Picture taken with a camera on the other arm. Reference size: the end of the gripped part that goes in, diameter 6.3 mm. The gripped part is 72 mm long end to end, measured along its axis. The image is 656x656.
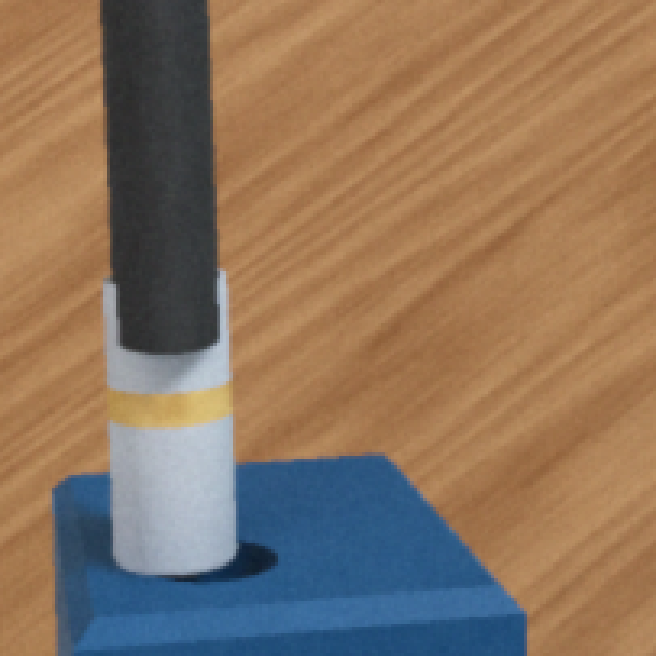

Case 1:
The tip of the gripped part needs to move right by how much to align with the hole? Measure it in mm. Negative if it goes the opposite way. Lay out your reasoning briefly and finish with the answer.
Leading end at [175, 557], hole at [210, 560]
Gap along the axis ≈ 0.2 mm
Pushed straight in, it lands at [175, 560]
Its miss has a component of 34.8 px left
Scale that way ≈ 19.71 px/mm
Offset = 34.8 / 19.71 = 1.8 mm
Final answer: 1.8

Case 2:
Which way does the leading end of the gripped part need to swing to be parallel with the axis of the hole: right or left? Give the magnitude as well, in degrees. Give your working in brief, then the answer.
Leading end at [175, 557]
20 mm back along its center line: [160, 165]
If it were straight, that would be at [164, 164]
The difference has a component of 3.5 px left
At about 19.82 px/mm, that's 3.5 / 19.82 = 0.2 mm
Its tail end leans asin(0.2 / 20) = 1° that way, so its leading end points right
Final answer: 1° left
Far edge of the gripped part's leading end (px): [175, 538]
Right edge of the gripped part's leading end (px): [237, 553]
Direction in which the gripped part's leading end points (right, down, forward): [0.04, 1.00, 0.03]
